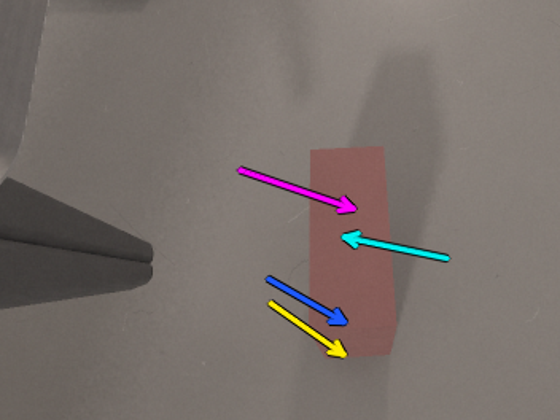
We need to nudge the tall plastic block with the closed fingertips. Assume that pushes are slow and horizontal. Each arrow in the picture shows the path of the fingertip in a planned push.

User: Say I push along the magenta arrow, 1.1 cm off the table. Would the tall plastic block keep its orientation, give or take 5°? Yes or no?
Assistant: No
